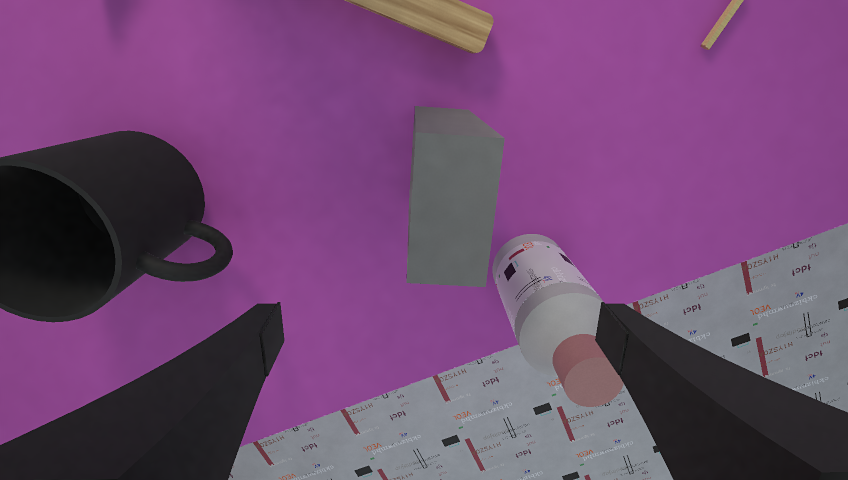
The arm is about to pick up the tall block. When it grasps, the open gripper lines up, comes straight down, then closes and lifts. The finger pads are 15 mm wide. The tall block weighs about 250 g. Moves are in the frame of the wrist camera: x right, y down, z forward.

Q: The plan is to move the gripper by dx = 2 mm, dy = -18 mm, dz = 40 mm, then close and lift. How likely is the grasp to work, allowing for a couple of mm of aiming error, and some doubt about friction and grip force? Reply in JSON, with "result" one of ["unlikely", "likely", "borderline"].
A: {"result": "borderline"}

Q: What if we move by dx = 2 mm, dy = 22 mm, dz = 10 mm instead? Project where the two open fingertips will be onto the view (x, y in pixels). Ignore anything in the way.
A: (295, 377) and (592, 375)

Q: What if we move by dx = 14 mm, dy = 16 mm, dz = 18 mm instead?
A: (334, 354) and (618, 353)
